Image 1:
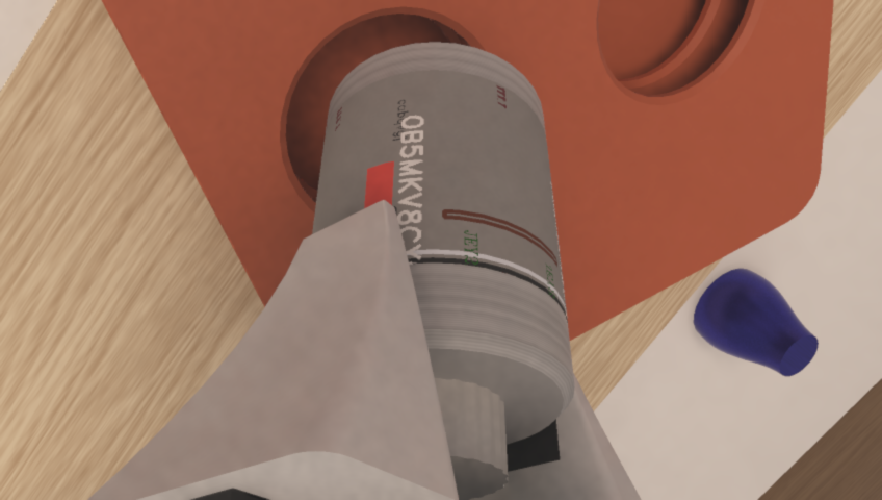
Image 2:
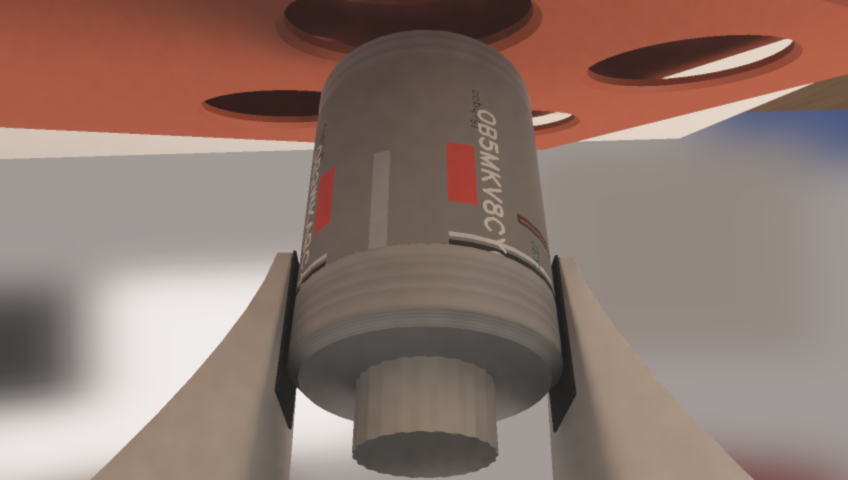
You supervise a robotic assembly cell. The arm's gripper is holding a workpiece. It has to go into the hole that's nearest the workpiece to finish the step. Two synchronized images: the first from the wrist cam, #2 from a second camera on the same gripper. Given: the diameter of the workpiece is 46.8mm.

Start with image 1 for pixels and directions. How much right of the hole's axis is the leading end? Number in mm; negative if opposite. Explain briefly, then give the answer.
Leading end at (435, 122), hole at (397, 129)
Gap along the axis ≈ 16.1 mm
Pushed straight in, it lands at (408, 101)
Its miss has a component of 11.6 px right
Scale that way ≈ 3.94 px/mm
Offset = 11.6 / 3.94 = 2.9 mm
Final answer: 2.9
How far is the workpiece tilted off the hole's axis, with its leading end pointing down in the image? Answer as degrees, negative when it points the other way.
-24
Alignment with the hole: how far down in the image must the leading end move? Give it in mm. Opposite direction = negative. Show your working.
Leading end at (435, 122), hole at (397, 129)
Gap along the axis ≈ 16.1 mm
Pushed straight in, it lands at (408, 101)
Its miss has a component of 26.9 px up in the image
Scale that way ≈ 4.02 px/mm
Offset = 26.9 / 4.02 = 6.7 mm
Final answer: 6.7
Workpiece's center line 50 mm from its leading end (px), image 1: (434, 322)
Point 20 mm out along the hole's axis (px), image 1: (430, 159)
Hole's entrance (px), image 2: (409, 29)
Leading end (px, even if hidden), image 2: (424, 109)
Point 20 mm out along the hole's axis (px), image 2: (413, 121)
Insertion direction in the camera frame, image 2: [-0.04, -1.00, 0.03]
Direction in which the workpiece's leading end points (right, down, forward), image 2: [0.00, -0.82, 0.58]
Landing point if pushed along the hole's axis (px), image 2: (422, 39)
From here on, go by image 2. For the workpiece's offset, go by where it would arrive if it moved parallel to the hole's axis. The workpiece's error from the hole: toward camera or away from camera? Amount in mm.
Away from camera, 6.8 mm.
